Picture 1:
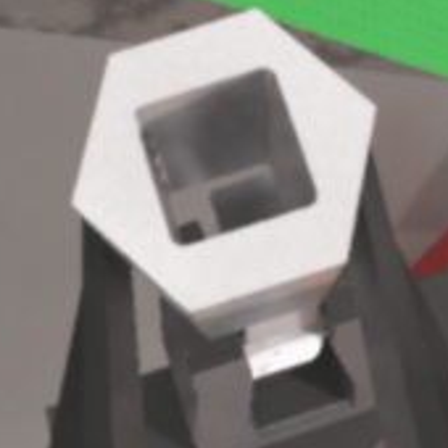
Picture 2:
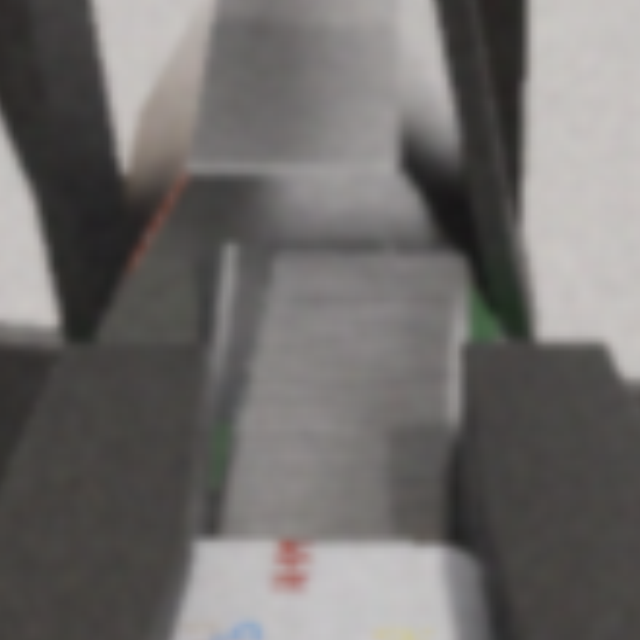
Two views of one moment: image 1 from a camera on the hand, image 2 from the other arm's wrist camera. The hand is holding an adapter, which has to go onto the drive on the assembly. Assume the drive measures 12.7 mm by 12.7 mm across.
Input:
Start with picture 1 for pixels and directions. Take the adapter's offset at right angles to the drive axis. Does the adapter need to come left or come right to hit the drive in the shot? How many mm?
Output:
Right, 4.6 mm

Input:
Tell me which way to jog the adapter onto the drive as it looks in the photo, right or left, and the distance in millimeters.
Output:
Right, 4.6 millimeters

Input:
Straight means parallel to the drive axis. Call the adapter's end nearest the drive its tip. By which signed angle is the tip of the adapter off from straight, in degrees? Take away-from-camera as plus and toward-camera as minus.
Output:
+6°

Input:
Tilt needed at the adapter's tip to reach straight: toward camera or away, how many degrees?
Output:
Toward, 6°

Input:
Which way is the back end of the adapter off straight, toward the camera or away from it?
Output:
Toward the camera, by 6°.

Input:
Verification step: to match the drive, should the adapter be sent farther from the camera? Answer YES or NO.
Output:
YES

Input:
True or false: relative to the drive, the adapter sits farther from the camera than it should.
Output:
False

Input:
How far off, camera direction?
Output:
1.4 mm too close to the camera.
